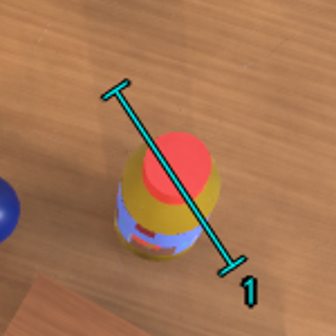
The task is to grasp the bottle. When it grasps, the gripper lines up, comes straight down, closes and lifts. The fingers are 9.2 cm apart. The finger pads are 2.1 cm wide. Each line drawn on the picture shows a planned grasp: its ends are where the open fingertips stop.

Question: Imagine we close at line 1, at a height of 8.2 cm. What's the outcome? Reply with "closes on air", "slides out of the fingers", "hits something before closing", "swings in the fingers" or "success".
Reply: success
